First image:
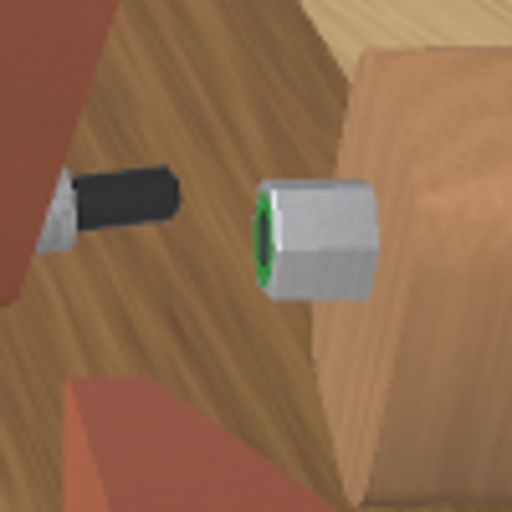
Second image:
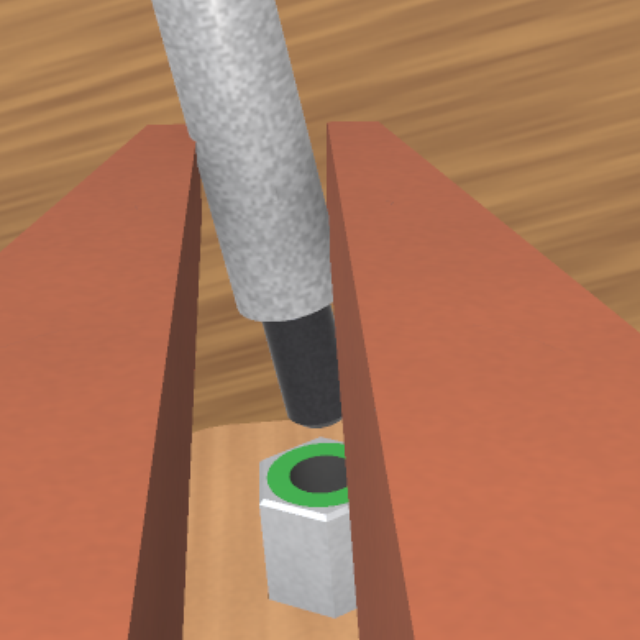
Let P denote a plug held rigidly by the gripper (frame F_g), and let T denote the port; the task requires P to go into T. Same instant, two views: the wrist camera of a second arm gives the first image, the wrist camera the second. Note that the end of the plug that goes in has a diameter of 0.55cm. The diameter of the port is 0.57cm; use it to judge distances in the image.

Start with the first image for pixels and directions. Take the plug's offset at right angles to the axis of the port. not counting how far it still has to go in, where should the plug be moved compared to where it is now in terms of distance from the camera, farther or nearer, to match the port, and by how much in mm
farther, 3.2 mm
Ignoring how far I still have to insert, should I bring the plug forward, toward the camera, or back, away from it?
I should bring it back.
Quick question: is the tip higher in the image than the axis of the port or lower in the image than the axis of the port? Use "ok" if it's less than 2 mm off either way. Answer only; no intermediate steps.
Higher
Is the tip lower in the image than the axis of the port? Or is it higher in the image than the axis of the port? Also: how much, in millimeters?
4.7 mm higher
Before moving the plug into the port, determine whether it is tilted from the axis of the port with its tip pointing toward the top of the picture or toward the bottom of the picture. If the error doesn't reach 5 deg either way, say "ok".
Up
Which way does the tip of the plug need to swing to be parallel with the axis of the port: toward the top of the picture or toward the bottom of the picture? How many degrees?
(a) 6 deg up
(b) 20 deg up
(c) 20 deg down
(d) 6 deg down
d
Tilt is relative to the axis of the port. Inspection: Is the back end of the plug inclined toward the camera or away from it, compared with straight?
The back end is inclined 6° toward the camera.
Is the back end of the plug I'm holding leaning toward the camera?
Yes.
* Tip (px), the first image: [174, 191]
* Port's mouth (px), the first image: [263, 239]
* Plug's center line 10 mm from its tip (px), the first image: [74, 204]
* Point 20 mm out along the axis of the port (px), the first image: [61, 242]
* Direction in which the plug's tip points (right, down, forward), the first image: [0.98, -0.13, 0.14]
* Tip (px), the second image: [323, 414]
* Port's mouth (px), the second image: [323, 474]
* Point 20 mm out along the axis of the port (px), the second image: [304, 262]
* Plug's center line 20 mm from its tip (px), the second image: [263, 188]
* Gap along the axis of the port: 9.3 mm
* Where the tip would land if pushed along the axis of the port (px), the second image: [331, 513]
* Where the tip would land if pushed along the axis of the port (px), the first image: [270, 190]
